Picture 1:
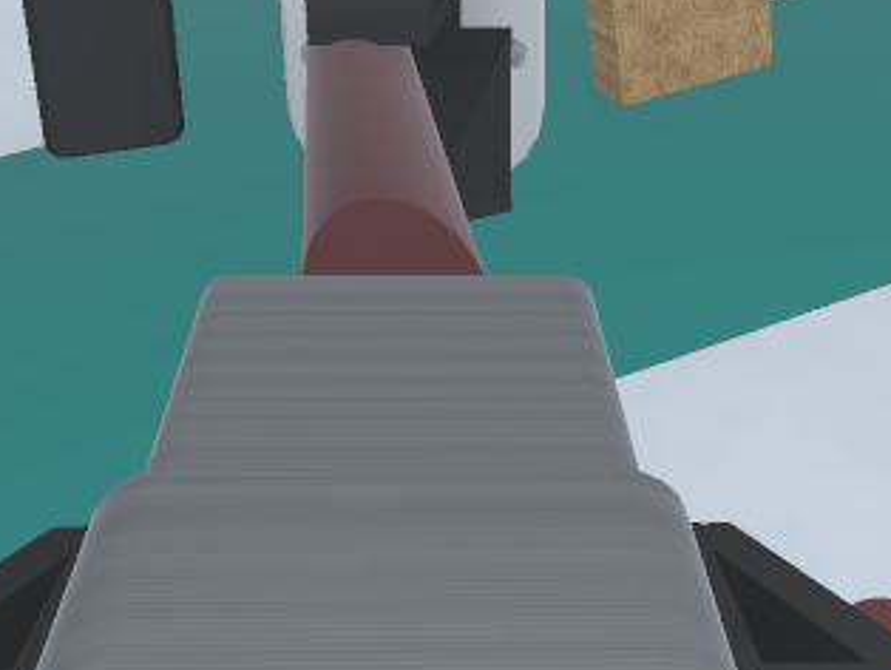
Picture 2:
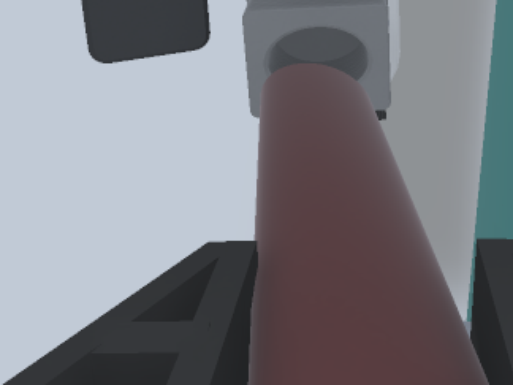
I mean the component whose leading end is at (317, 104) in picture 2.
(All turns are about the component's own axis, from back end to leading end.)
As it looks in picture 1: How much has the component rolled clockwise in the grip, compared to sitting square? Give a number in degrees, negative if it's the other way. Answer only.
-22
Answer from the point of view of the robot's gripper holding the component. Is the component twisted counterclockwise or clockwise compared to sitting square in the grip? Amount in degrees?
clockwise, 22 degrees
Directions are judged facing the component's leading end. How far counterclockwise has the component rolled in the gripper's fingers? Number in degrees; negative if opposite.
22
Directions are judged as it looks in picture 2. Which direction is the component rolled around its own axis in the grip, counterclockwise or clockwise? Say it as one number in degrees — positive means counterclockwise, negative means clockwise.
-22
